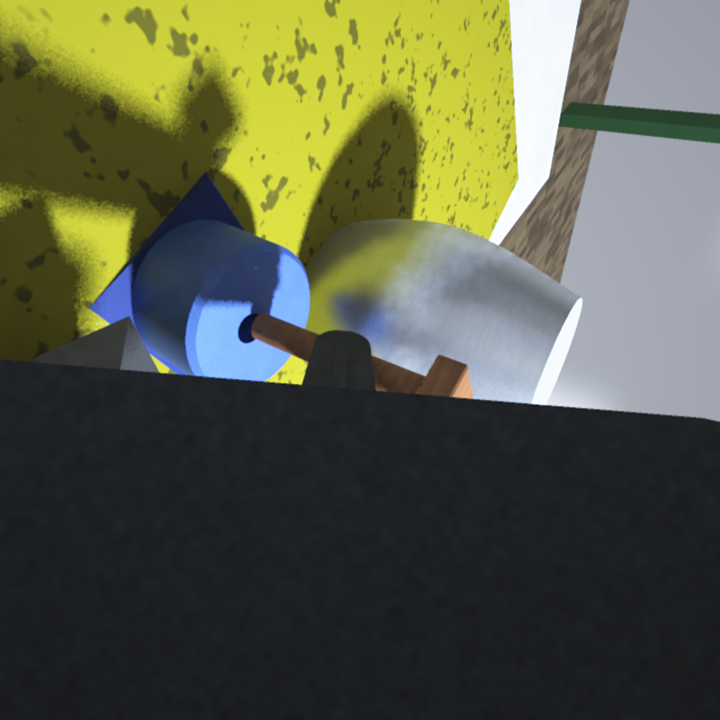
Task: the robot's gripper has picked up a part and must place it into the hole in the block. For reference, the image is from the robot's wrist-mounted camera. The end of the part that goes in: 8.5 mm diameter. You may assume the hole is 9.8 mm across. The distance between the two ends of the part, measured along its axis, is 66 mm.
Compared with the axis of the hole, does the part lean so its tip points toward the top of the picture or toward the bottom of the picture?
Down
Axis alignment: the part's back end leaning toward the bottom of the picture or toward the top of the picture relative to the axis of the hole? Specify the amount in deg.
Up, 4°
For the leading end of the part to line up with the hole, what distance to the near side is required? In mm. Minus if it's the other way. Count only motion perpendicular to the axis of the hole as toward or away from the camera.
2
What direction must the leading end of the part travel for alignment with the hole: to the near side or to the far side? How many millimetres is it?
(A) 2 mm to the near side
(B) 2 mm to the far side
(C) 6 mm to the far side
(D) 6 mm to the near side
A
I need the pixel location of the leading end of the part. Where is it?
(261, 326)
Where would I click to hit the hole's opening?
(250, 328)
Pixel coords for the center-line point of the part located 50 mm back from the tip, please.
(401, 384)
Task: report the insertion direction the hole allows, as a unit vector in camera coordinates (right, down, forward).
[-0.78, -0.41, 0.47]
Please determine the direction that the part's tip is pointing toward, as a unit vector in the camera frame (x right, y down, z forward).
[-0.81, -0.34, 0.48]
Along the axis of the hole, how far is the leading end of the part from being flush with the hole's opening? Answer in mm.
1 mm
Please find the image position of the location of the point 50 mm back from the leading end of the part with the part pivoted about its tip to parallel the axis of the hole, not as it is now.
(395, 398)
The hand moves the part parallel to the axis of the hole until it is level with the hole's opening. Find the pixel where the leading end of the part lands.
(258, 325)
